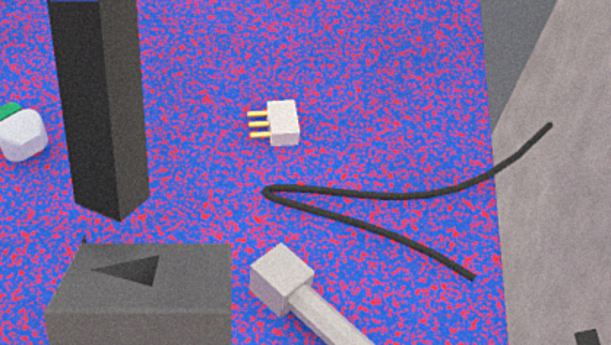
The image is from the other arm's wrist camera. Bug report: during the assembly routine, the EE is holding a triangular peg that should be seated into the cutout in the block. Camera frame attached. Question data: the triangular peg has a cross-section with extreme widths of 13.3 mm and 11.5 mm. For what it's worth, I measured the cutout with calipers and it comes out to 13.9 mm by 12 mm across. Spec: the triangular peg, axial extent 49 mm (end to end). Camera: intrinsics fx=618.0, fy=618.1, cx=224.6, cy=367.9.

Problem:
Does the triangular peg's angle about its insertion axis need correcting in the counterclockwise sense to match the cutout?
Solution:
Yes.
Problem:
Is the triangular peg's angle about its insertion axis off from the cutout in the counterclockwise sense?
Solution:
No.
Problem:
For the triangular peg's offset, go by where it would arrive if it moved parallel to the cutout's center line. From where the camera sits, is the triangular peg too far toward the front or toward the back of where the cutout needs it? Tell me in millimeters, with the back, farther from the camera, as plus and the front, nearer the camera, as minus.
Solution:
+2.0 mm
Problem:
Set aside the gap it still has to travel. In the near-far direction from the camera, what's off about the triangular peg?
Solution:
It's too far from the camera.
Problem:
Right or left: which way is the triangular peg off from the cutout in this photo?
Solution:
It's off to the left.
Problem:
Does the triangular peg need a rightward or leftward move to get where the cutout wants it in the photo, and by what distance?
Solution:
Rightward, 2.2 mm
